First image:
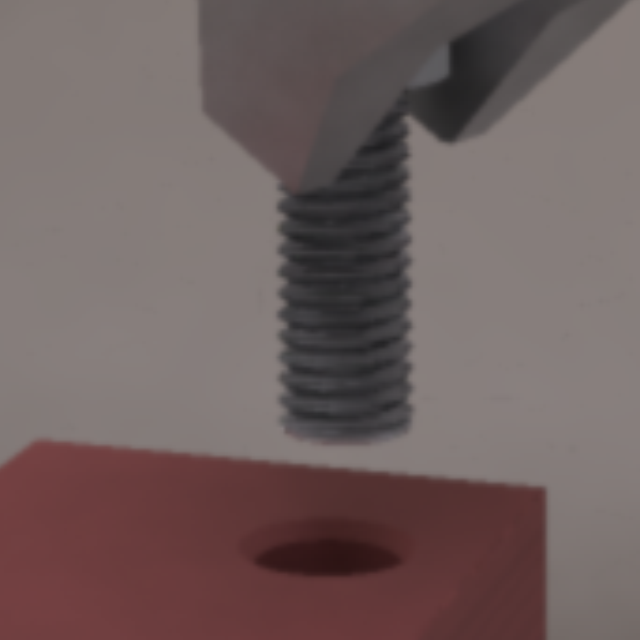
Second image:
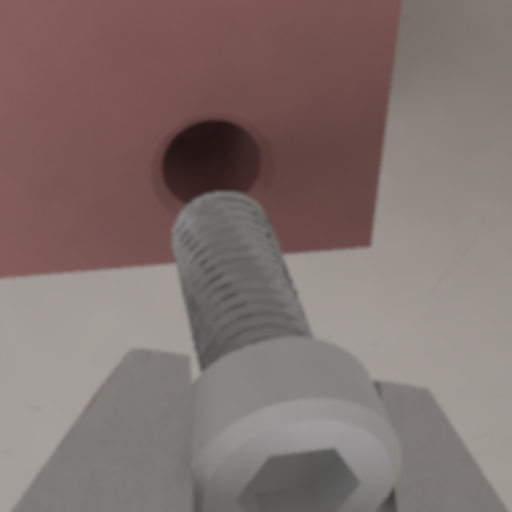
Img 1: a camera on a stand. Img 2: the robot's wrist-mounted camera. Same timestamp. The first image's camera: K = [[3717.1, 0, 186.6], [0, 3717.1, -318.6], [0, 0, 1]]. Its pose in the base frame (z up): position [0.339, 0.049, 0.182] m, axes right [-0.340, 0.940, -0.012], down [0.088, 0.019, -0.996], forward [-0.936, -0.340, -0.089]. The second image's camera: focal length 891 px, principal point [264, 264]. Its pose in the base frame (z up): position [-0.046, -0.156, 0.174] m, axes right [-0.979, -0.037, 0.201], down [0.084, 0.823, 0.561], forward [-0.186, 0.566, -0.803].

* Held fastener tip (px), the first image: [345, 427]
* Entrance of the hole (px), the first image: [327, 546]
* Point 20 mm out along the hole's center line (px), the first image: [326, 380]
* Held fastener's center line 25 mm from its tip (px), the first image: [344, 217]
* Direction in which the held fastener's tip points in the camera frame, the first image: [0.01, 1.00, 0.09]
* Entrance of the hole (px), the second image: [213, 171]
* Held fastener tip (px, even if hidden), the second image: [220, 232]
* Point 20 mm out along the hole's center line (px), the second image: [233, 233]
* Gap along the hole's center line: 15.0 mm
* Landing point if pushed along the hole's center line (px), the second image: [206, 185]
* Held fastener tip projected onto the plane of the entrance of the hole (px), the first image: [347, 552]
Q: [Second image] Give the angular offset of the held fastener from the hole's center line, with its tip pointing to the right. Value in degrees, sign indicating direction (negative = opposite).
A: 0
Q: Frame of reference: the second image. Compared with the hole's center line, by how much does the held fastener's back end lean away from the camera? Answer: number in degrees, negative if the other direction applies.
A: 0
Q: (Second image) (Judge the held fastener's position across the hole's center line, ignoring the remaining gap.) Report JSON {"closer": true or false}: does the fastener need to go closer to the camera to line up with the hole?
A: {"closer": true}
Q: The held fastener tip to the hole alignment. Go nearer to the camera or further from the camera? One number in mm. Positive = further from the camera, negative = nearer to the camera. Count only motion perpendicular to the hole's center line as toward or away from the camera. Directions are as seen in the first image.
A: 2.1
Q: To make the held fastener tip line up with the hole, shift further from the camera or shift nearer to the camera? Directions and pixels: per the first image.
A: Further
